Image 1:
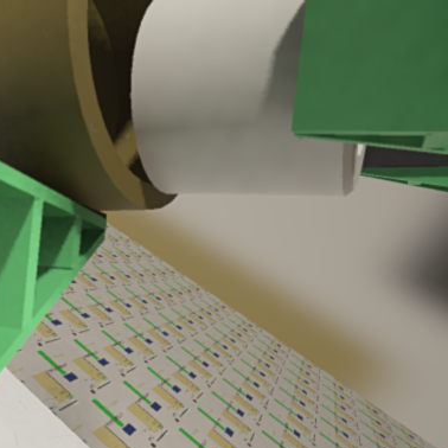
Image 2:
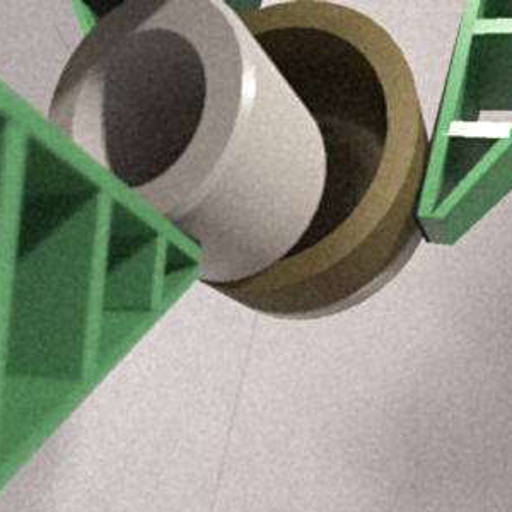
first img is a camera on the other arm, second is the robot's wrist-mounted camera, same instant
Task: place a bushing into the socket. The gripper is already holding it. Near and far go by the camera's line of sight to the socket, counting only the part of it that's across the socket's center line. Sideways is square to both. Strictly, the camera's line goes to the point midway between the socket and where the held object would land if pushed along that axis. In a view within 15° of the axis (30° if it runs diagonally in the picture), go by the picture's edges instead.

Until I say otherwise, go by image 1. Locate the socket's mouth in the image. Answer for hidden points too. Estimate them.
(153, 61)

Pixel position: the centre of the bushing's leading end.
(174, 99)

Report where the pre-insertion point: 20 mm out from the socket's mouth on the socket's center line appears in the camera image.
(323, 22)

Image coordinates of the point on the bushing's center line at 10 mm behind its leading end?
(246, 92)

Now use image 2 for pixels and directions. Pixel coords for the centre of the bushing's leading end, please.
(229, 185)

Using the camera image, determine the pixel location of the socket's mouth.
(262, 146)

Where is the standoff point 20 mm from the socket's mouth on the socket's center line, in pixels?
(202, 70)

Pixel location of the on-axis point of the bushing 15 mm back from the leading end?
(175, 141)

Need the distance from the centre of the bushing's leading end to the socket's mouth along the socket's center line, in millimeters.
0.9

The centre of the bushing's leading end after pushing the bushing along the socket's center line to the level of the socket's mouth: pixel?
(232, 187)

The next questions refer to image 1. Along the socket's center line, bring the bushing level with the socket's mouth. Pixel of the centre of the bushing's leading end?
(168, 100)

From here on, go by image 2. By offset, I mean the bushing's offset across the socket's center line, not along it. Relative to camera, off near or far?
Near

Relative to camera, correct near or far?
Far

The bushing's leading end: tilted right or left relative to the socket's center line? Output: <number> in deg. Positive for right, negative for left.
2.9

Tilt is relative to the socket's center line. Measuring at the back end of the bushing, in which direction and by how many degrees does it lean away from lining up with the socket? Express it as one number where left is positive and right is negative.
+2.9°

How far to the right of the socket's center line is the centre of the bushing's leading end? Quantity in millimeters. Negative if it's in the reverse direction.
-6.4

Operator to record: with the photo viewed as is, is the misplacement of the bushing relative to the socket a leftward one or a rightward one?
Leftward
